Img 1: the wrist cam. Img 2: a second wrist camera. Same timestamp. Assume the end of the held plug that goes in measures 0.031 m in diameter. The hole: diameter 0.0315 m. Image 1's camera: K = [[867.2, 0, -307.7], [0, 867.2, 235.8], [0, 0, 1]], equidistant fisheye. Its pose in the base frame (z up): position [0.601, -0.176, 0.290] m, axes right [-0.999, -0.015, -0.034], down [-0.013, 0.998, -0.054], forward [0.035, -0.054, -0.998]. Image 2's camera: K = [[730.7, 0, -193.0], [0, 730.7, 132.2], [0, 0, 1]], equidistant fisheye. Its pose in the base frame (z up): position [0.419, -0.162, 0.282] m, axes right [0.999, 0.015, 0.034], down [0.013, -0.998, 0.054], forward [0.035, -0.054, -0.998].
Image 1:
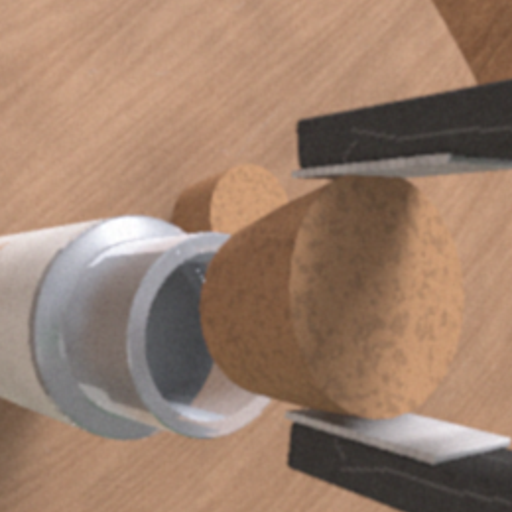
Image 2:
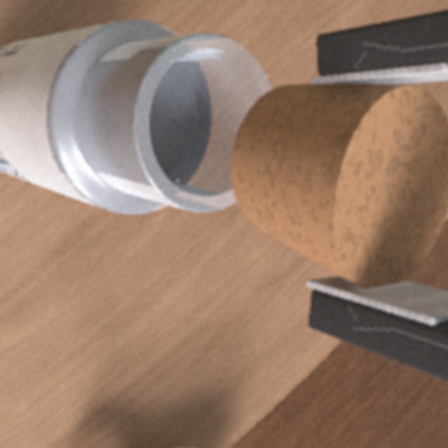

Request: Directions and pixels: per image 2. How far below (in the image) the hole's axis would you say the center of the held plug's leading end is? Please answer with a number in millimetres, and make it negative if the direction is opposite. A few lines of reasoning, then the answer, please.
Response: Leading end at (285, 158), hole at (210, 123)
Gap along the axis ≈ 22.6 mm
Pushed straight in, it lands at (221, 149)
Its miss has a component of 24.9 px down in the image
Scale that way ≈ 4.68 px/mm
Offset = 24.9 / 4.68 = 5.3 mm
Final answer: 5.3
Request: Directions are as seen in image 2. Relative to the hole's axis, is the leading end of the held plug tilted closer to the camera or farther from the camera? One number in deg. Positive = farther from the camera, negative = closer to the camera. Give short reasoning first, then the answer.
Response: If it were straight, the held plug would be seen about 40° from end-on
It's seen about 44° from end-on
Its tail end leans 44 - 40 = 4° farther from the camera, so its leading end points closer to the camera
Final answer: -4
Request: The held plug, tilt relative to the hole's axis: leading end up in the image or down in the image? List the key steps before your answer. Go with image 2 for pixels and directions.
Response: Leading end at (285, 158)
20 mm back along its center line: (358, 178)
If it were straight, that would be at (354, 168)
The difference has a component of 10.1 px down in the image
At about 6.04 px/mm, that's 10.1 / 6.04 = 1.7 mm
Its tail end leans asin(1.7 / 20) = 5° that way, so its leading end points up in the image
Final answer: up
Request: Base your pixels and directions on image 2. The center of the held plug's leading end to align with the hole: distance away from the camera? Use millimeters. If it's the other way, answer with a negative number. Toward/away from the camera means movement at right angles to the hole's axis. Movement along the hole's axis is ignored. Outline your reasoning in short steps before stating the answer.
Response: Image 2: leading end at (285, 158), hole at (210, 123)
Image 1: leading end at (271, 309), hole at (215, 336)
Let g be the gap along the axis, d the offset away from image 2's camera, and s the offset downward in image 2
s ≈ 5.3 mm
In image 2 it looks 15.5 mm out along the axis: 0.55 g + 0.83 d - 0.02 s = 15.5
In image 1 it looks 9.0 mm out along the axis: 0.54 g - 0.84 d - 0.02 s = 9.0
Solving: g = 22.7 mm, d = 3.8 mm
Final answer: -3.8
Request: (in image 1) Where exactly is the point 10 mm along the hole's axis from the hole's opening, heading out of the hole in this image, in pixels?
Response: (244, 339)
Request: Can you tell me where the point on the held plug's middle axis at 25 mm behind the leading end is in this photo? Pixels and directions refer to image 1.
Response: (362, 296)
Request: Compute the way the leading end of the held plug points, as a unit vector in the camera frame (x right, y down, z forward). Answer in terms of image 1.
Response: [0.09, 0.14, 0.99]
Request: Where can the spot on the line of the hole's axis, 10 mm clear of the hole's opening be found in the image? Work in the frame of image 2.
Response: (236, 125)
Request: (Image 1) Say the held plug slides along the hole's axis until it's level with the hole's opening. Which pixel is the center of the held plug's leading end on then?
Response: (202, 306)
